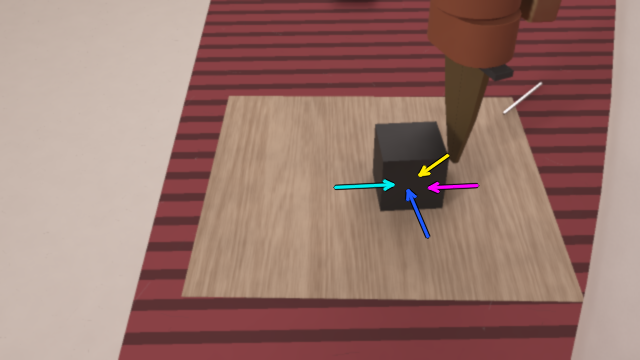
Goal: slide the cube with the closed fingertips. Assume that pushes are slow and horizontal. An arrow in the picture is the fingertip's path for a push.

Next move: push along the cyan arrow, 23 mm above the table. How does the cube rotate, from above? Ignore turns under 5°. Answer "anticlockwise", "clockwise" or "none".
anticlockwise
